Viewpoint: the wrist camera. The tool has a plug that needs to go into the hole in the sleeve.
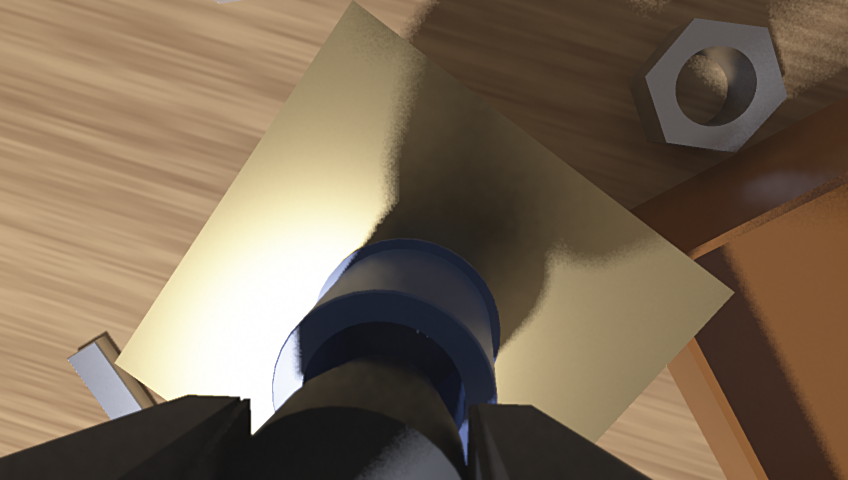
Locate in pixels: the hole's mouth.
(382, 400)
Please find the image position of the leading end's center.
(379, 417)
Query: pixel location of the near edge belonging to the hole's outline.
(406, 325)
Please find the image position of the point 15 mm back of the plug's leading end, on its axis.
(364, 465)
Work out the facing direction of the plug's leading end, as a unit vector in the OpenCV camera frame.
[0.05, -0.09, 0.99]
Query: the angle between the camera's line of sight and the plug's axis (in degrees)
24°
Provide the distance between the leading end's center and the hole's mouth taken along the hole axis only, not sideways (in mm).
2.5 mm
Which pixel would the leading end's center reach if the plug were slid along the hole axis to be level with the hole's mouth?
(382, 408)
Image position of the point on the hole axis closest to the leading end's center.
(379, 408)
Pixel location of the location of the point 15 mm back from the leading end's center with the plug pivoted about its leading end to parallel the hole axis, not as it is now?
(360, 476)
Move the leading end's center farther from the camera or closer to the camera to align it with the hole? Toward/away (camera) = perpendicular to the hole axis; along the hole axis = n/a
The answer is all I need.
Closer
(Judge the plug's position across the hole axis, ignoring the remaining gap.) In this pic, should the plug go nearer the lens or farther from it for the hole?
Nearer
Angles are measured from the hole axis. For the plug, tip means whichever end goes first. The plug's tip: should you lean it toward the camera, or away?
toward
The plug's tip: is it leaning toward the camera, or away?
away
